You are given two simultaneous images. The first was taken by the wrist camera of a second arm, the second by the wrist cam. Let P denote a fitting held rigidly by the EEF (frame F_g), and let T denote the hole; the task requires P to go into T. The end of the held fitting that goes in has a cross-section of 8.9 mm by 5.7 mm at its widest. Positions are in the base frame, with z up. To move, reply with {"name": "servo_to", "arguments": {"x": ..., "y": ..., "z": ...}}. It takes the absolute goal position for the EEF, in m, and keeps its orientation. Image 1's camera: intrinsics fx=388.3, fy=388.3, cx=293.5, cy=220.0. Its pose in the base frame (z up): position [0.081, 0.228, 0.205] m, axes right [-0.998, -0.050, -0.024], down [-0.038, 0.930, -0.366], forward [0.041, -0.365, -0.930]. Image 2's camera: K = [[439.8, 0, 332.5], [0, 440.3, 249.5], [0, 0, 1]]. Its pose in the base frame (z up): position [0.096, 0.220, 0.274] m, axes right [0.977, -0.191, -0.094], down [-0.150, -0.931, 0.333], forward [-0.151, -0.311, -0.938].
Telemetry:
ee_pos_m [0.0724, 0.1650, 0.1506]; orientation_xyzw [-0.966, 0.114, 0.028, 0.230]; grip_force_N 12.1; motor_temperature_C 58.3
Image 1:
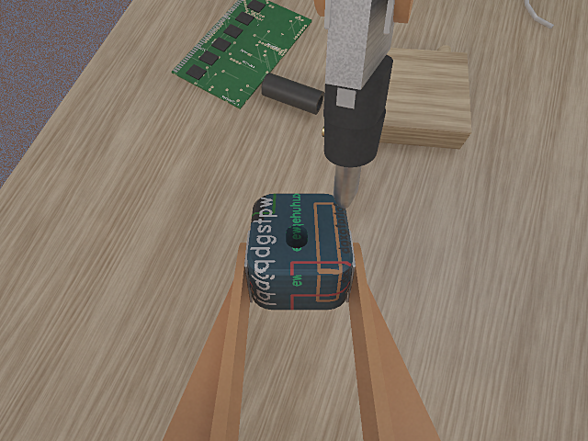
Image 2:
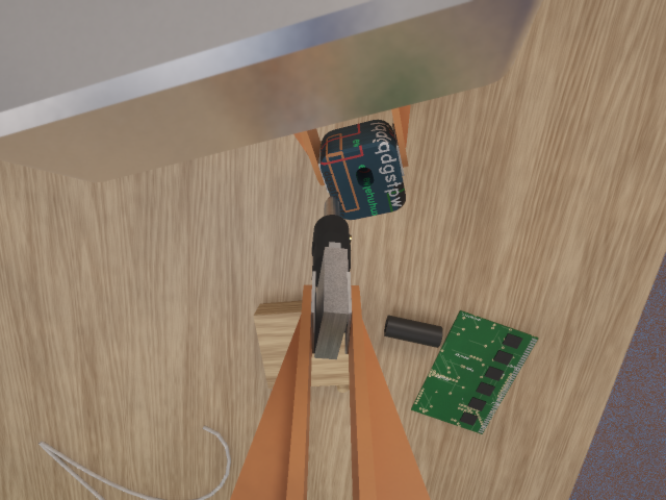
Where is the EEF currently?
[0.0724, 0.1650, 0.1506]
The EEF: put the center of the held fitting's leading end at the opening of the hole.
{"name": "servo_to", "arguments": {"x": 0.0856, "y": 0.1688, "z": 0.1314}}
